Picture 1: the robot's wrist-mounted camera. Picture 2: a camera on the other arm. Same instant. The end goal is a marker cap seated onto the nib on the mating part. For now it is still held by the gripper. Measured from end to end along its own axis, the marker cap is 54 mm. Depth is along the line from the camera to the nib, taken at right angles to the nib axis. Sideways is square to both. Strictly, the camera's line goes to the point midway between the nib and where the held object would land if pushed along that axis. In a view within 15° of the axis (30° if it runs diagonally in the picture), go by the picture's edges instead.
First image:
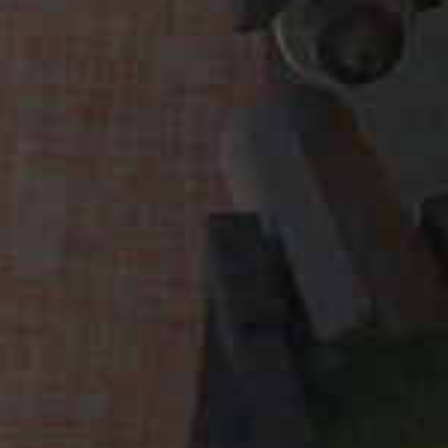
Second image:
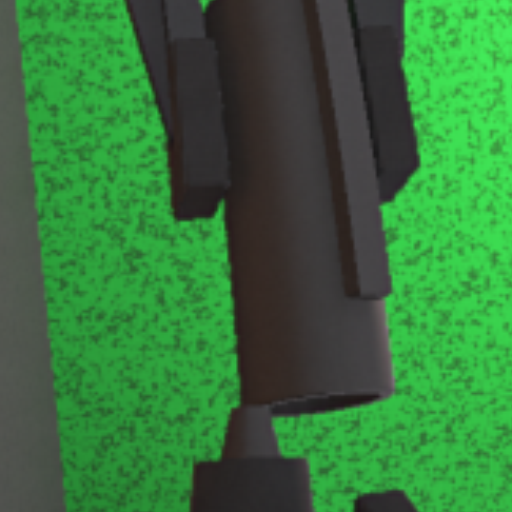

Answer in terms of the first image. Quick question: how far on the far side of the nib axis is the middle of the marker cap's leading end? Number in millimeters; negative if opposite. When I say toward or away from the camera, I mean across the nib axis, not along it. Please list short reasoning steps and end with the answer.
The first image: leading end at (290, 144), nib at (370, 61)
The second image: leading end at (318, 405), nib at (249, 407)
Let g be the gap along the axis, d the offset away from the first image's camera, and s the offset to the right in the first image
s ≈ -13.8 mm
In the first image it looks 4.7 mm out along the axis: 0.45 g + 0.89 d + 0.09 s = 4.7
In the second image it looks -0.3 mm out along the axis: 0.99 g - 0.1 d + 0.07 s = -0.3
Solving: g = 1.3 mm, d = 6.0 mm
Final answer: 6.0
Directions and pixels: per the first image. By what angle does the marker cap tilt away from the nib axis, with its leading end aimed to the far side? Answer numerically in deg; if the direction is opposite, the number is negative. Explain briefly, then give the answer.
Leading end at (290, 144)
50 mm back along its center line: (389, 382)
If it were straight, that would be at (363, 377)
The difference has a component of 14.6 px to the far side
At about 7.39 px/mm, that's 14.6 / 7.39 = 2.0 mm
Its back end leans asin(2.0 / 50) = 2° that way, so its leading end points to the near side
Final answer: -2
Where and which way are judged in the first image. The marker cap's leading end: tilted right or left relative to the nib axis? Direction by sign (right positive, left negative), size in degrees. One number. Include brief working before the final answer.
Leading end at (290, 144)
50 mm back along its center line: (389, 382)
If it were straight, that would be at (363, 377)
The difference has a component of 21.8 px right
At about 10.86 px/mm, that's 21.8 / 10.86 = 2.0 mm
Its back end leans asin(2.0 / 50) = 2° that way, so its leading end points left
Final answer: -2
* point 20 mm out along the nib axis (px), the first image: (406, 128)
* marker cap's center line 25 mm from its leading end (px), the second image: (297, 209)
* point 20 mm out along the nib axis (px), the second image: (244, 234)
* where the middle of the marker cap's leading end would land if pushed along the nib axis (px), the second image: (319, 415)
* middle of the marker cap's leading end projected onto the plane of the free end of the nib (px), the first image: (288, 139)
